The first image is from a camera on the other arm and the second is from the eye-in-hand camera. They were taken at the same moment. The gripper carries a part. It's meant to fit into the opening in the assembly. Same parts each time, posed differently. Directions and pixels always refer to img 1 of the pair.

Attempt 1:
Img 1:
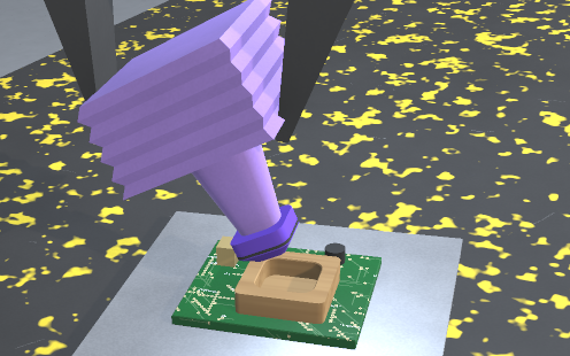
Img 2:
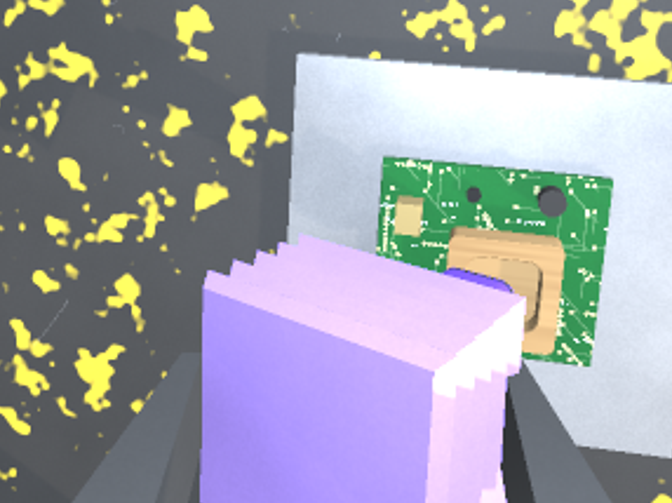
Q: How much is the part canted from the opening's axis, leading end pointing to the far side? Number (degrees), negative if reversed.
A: -6.2

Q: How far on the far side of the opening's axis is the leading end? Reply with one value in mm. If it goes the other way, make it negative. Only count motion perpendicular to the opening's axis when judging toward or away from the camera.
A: 1.5

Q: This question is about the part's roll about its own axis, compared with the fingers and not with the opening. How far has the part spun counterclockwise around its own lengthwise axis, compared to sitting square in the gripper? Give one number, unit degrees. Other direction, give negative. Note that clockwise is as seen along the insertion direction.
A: -1.3

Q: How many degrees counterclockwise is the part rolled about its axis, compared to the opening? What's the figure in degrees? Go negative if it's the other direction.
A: 1.0
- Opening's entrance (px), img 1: [288, 274]

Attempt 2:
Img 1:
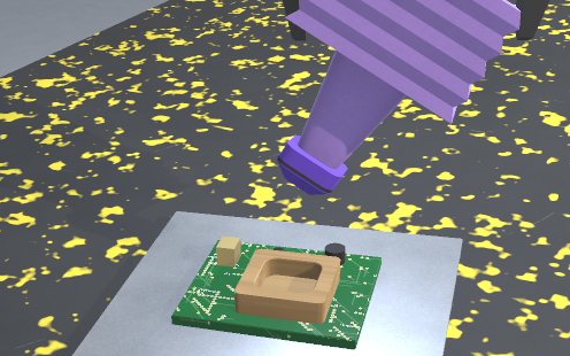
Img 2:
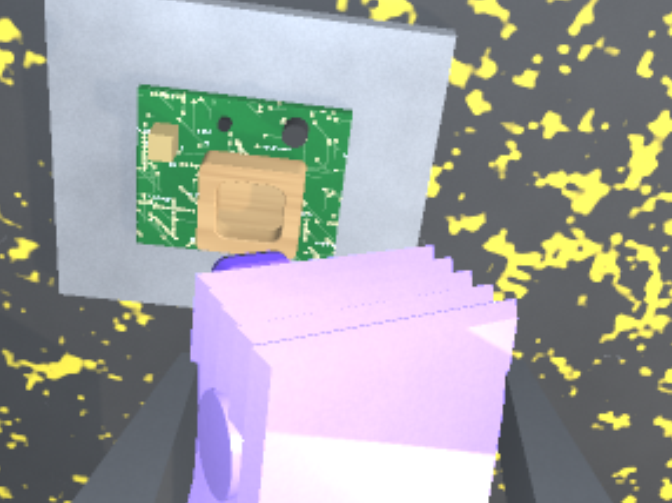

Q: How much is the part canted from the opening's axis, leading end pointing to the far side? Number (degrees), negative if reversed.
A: -6.9

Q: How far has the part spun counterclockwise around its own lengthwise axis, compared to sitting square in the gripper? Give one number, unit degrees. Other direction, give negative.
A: -5.3

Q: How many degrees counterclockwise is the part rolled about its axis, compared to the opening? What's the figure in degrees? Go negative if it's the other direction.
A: -2.5
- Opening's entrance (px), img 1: [288, 274]

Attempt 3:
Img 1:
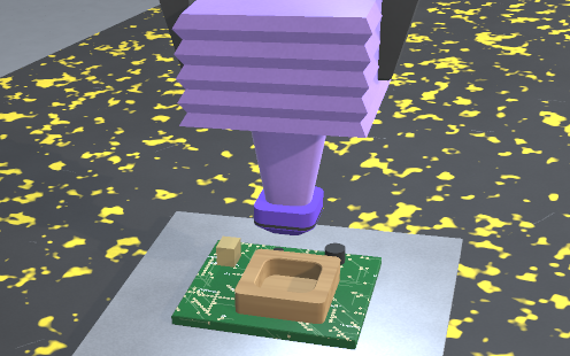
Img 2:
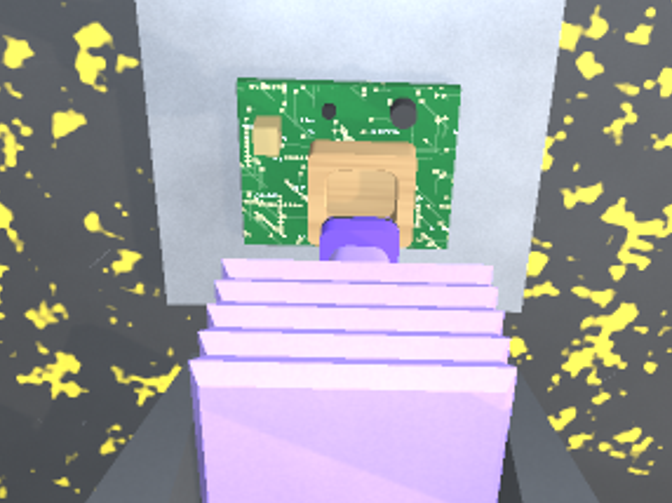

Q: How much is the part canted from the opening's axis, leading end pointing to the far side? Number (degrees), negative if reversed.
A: 0.0

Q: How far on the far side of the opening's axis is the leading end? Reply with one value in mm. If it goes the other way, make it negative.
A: -0.1

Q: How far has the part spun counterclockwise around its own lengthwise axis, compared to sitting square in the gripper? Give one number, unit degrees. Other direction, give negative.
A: 0.0

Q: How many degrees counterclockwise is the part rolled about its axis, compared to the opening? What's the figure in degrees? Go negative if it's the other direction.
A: 0.0
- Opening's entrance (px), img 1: [288, 274]

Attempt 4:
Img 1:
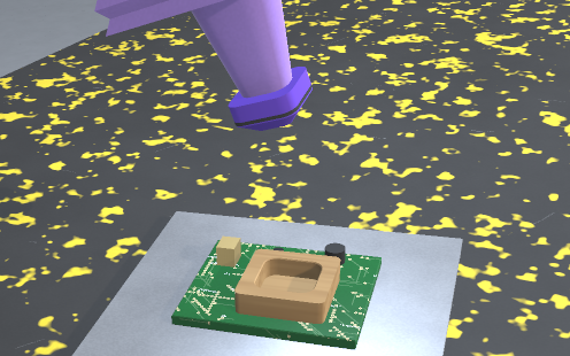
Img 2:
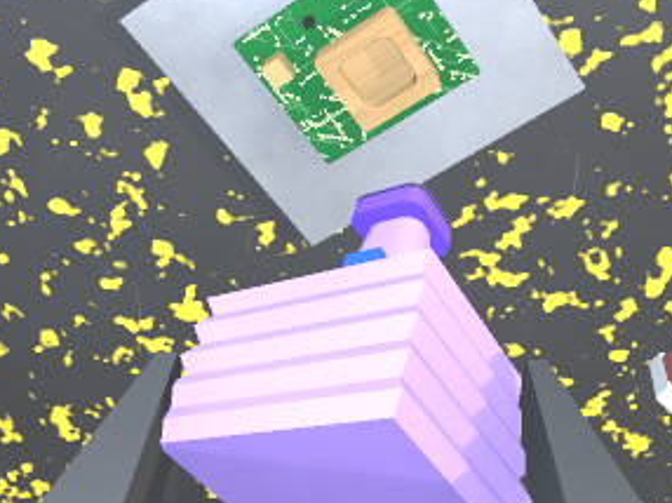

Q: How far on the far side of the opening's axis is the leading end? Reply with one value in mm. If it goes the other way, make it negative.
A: -11.4

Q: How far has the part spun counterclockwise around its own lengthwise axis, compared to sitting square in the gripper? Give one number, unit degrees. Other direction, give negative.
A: 31.9

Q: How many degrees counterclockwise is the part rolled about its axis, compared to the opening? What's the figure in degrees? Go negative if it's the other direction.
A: -5.5
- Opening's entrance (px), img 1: [288, 274]

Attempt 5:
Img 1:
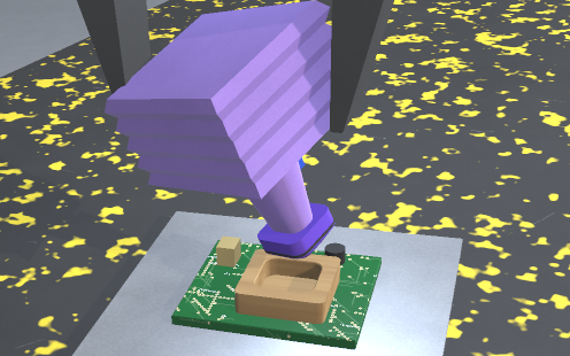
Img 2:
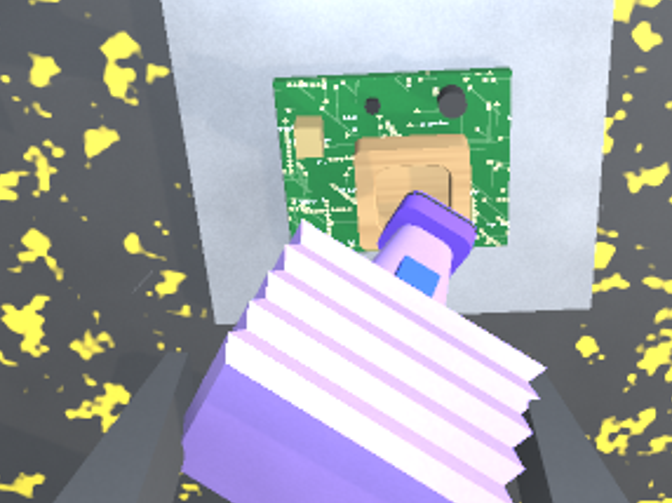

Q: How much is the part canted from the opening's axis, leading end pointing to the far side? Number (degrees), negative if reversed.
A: 5.8

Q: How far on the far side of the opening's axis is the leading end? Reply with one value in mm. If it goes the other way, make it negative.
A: -0.2

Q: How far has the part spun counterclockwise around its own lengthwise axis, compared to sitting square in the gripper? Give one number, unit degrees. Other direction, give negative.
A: -21.8

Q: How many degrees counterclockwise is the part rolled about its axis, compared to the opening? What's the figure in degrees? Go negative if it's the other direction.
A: -28.8
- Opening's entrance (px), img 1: [288, 274]
